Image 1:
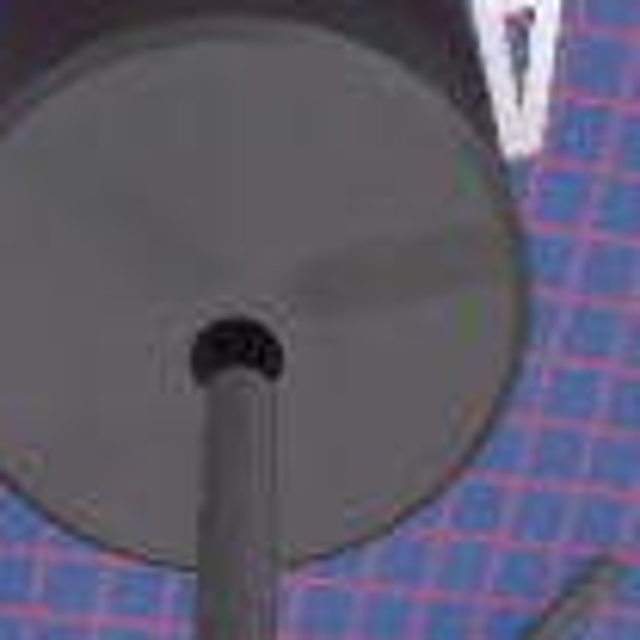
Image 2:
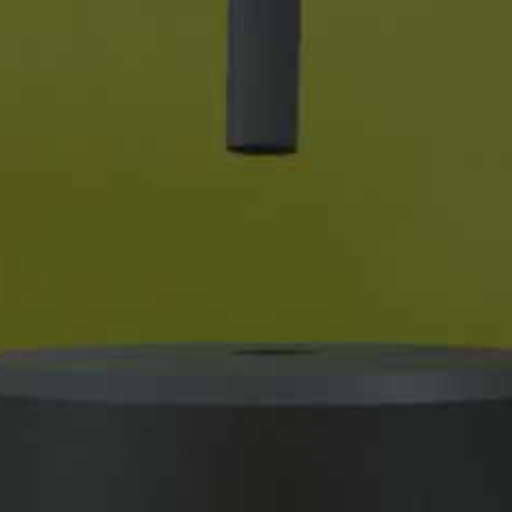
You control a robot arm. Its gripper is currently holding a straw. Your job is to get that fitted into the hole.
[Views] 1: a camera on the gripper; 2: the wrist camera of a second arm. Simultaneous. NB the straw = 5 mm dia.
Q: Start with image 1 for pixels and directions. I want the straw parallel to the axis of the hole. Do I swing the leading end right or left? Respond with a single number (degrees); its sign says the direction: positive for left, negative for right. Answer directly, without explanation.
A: 0
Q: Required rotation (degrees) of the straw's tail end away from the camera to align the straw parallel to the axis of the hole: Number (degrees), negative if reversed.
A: -4
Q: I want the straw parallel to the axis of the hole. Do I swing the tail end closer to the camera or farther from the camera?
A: closer
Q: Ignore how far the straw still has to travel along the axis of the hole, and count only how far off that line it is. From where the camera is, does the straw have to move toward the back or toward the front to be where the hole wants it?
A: back
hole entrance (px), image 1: (236, 359)
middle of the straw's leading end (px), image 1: (239, 398)
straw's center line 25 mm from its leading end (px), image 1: (236, 605)
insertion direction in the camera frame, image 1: [0.00, -0.42, 0.91]
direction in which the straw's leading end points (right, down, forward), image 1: [0.01, -0.48, 0.88]
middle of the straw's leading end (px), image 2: (261, 150)
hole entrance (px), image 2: (276, 352)
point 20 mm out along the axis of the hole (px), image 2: (276, 67)
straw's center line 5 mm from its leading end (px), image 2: (263, 74)
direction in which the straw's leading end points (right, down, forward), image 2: [-0.02, 0.99, 0.16]
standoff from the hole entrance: 14.0 mm
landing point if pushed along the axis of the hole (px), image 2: (262, 354)
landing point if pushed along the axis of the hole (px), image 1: (239, 315)
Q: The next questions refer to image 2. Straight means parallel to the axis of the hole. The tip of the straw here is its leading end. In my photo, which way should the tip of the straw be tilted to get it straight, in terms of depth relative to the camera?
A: Away from the camera
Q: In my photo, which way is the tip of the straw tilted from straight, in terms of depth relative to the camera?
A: Toward the camera
